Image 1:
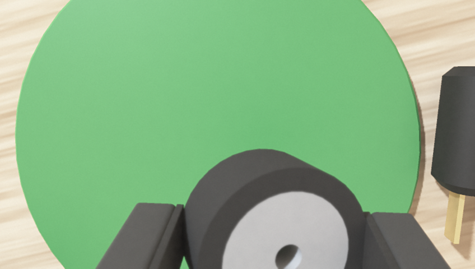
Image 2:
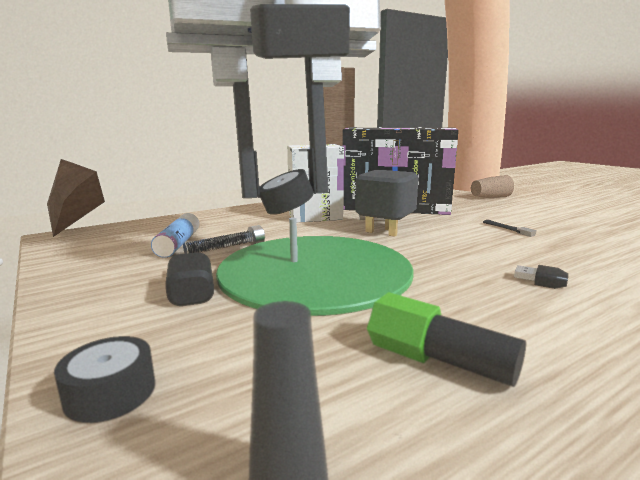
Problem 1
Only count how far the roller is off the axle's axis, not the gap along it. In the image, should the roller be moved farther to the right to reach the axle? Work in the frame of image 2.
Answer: Yes
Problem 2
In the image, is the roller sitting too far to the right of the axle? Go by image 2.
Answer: No
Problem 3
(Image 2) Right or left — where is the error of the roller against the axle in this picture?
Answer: Left
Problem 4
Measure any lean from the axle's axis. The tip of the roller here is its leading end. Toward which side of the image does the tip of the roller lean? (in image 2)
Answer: Right
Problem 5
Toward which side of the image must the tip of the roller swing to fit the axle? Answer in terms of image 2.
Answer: Left
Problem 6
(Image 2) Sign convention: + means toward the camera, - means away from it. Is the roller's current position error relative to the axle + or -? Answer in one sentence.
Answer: The error is +.
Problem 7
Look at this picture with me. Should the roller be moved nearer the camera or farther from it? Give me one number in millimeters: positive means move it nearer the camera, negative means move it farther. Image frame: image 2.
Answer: -5.5 mm
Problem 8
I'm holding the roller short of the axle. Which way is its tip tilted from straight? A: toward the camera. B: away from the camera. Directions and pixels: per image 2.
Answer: B
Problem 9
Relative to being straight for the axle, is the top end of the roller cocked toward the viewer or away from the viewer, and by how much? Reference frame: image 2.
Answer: Toward the viewer, 4°
